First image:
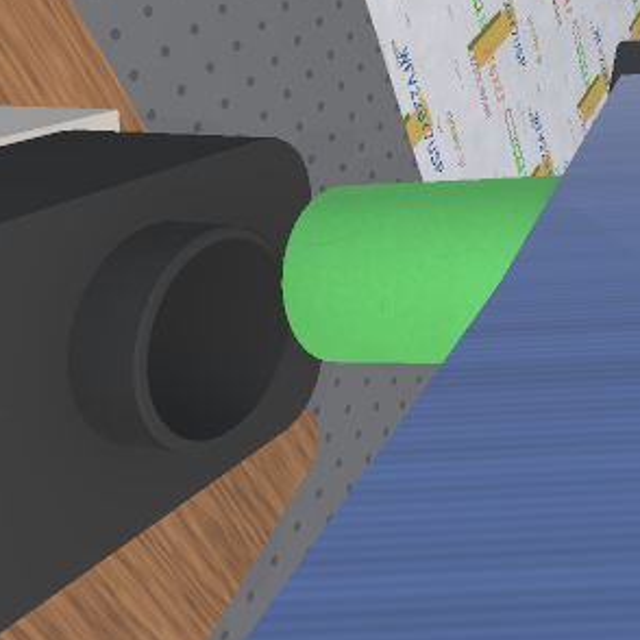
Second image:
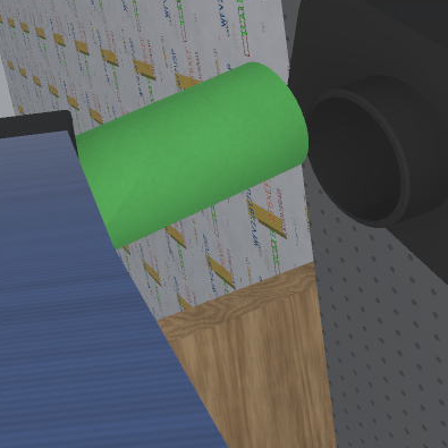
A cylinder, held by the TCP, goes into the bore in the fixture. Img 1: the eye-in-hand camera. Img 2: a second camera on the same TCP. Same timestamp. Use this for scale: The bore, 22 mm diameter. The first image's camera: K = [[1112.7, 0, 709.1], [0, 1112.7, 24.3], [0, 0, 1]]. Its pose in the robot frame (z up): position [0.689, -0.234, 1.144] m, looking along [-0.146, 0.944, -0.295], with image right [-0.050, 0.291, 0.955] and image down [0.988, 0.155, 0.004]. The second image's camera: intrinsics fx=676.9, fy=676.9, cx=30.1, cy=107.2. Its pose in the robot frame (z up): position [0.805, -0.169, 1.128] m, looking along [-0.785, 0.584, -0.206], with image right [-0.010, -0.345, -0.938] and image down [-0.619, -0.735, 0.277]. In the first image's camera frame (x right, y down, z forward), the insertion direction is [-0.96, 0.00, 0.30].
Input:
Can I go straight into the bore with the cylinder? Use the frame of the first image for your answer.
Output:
Not yet. Tilt the cylinder's back end 4° down in the image and 4° away from the camera, pivoting on its tip. Move the cylinder 8.6 mm down in the image and 15.7 mm towards the camera. Then slide it straight in.
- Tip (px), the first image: (342, 272)
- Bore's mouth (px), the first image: (223, 337)
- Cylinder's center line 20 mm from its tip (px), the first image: (480, 269)
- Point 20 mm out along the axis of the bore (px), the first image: (377, 353)
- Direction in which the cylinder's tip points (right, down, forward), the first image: [-0.94, 0.09, 0.34]
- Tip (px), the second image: (270, 114)
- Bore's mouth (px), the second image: (350, 158)
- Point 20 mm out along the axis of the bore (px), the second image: (248, 194)
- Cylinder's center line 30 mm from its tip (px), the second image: (131, 176)
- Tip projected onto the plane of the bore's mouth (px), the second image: (284, 109)
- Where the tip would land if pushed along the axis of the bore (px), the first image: (321, 270)
